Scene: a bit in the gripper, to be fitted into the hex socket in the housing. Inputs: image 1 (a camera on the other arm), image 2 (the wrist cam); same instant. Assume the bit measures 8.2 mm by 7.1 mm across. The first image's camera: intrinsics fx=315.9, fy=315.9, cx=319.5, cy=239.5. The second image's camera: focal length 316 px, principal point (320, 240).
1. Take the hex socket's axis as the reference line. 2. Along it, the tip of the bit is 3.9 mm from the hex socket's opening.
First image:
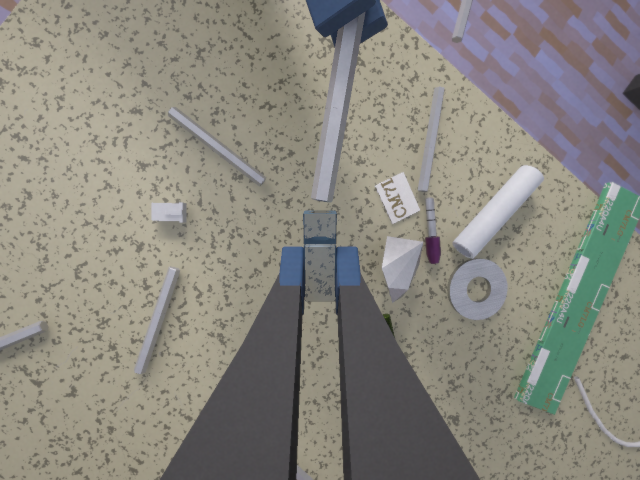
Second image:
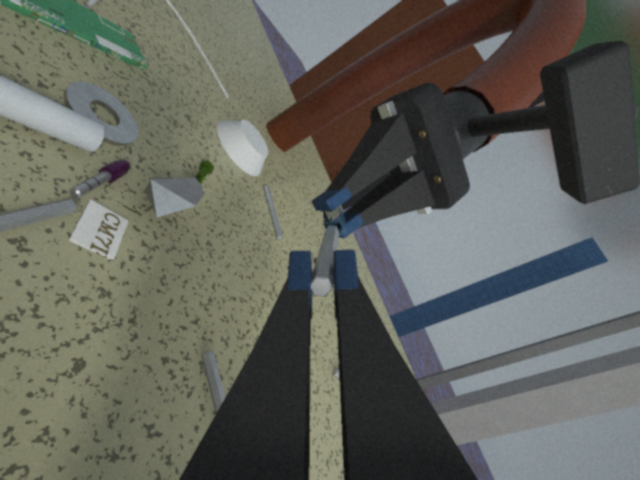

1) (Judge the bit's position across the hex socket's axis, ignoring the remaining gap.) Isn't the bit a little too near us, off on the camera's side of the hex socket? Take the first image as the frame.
No
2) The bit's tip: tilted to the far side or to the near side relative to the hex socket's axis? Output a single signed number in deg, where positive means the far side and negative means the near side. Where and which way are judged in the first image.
-1
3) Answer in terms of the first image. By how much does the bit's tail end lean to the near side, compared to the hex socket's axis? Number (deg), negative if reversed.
-1
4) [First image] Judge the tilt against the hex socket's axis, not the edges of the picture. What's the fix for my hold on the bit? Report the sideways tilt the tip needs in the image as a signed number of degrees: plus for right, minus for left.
10°
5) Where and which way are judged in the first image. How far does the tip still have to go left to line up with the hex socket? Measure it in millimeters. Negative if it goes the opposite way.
1
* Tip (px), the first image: (321, 200)
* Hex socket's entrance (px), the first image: (320, 212)
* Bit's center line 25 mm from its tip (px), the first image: (333, 131)
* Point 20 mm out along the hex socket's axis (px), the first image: (320, 155)
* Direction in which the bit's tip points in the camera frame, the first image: [-0.17, 0.97, 0.18]
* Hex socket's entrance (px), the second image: (335, 228)
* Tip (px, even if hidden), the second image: (331, 231)
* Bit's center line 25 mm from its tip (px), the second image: (329, 243)
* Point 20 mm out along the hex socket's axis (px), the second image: (337, 242)
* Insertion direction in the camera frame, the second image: [0.00, -0.40, 0.91]
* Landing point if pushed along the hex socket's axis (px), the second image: (331, 229)
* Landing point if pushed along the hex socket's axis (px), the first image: (321, 211)
